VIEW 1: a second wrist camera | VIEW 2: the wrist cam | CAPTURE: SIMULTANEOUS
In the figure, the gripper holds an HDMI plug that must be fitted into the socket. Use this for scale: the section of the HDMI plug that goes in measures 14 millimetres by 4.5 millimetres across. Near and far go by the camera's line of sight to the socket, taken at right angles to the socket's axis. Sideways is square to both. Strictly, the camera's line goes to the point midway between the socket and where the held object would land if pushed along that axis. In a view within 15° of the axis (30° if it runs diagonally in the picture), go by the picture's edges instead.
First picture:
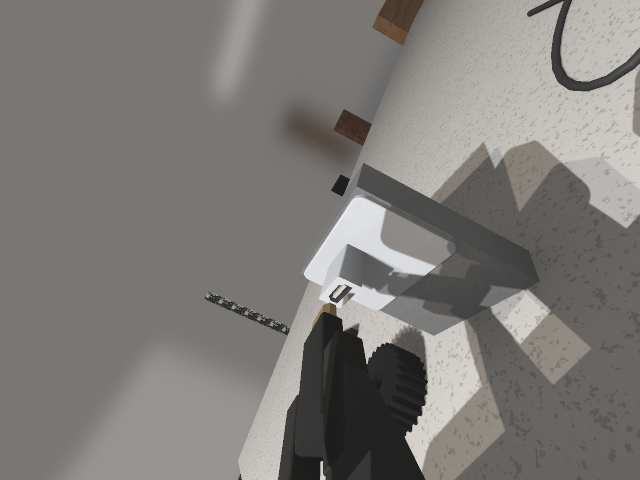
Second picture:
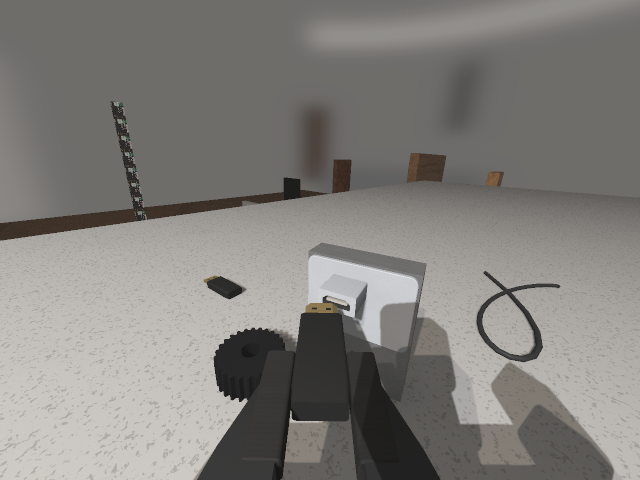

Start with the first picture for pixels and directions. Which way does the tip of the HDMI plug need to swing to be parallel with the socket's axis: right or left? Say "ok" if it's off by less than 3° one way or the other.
Right
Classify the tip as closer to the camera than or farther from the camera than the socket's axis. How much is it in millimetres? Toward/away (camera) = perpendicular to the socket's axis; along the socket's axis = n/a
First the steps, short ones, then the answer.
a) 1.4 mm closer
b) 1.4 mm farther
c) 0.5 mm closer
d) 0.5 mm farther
The first picture: tip at x=322, y=316, socket at x=339, y=293
The second picture: tip at x=321, y=306, socket at x=335, y=302
Let g be the gap along the axis, d the offset away from the first picture's camera, and s the offset to the right in the first picture
s ≈ -3.9 mm
In the first picture it looks 10.1 mm out along the axis: 0.83 g + 0.56 d + 0.01 s = 10.1
In the second picture it looks -3.8 mm across the axis (right is positive): -0.69 d + 0.72 s = -3.8
Solving: g = 11.2 mm, d = 1.4 mm
Final answer: b
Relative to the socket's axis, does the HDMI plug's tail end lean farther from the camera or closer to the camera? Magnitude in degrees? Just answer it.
Closer, 25°
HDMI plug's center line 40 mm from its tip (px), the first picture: x=321, y=412
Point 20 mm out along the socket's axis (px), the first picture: x=327, y=338
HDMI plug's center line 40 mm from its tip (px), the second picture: x=320, y=389
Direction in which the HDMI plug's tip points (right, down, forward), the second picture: [0.01, -0.36, 0.93]
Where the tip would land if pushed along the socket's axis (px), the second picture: x=331, y=295
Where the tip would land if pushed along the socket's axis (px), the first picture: x=329, y=292
